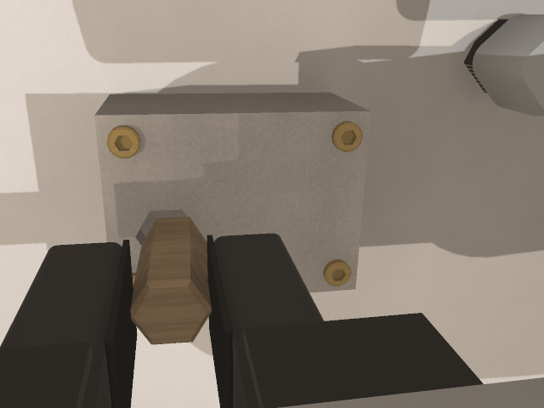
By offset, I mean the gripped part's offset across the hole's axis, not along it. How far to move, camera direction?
1.0 mm away from the camera.
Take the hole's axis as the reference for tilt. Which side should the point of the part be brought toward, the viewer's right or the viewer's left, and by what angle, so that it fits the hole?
The viewer's left, 2°
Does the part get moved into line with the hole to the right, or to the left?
left
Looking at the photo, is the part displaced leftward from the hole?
No
